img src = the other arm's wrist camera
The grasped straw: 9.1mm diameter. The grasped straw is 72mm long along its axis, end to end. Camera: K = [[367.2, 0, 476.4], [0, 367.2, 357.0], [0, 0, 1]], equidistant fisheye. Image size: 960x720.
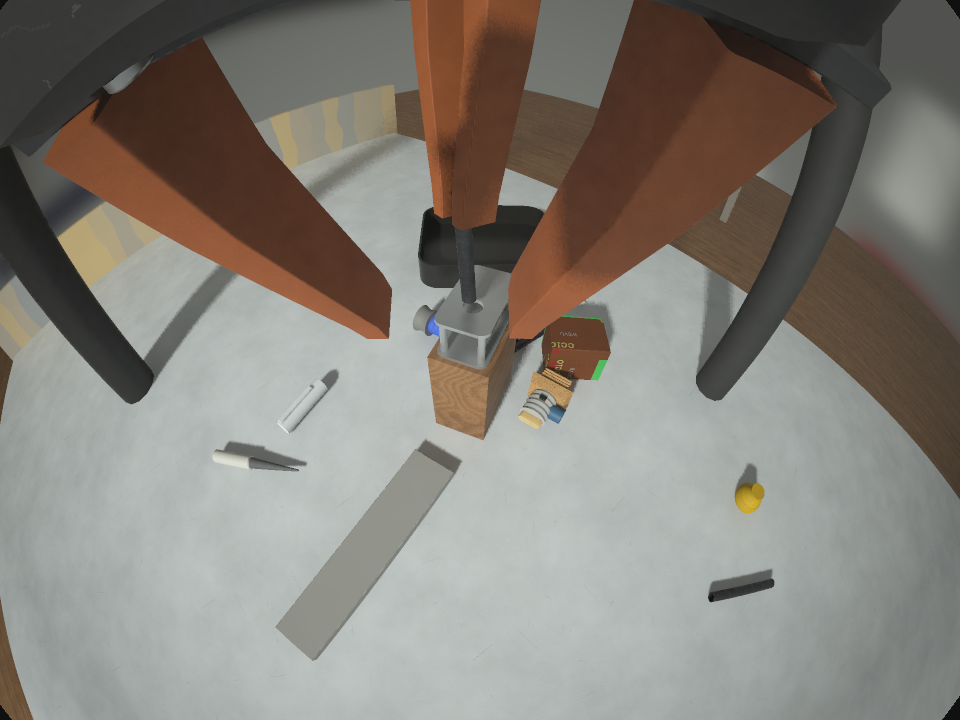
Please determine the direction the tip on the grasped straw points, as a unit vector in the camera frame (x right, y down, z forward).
[0.05, 0.65, 0.76]
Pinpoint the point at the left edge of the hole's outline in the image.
(462, 306)
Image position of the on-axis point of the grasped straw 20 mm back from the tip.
(467, 273)
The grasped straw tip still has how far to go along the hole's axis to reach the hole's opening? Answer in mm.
7.9 mm
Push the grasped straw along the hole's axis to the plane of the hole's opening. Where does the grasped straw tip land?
(469, 308)
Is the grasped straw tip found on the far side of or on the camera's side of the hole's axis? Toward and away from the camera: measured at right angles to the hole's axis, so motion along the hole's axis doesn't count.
Camera's side
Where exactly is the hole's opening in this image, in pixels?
(473, 306)
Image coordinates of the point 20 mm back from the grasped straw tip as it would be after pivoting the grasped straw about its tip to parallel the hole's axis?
(469, 273)
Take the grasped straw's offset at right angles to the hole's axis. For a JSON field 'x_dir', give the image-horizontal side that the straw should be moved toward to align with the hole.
right
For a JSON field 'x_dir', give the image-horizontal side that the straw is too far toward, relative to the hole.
left
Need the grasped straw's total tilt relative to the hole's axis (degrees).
4
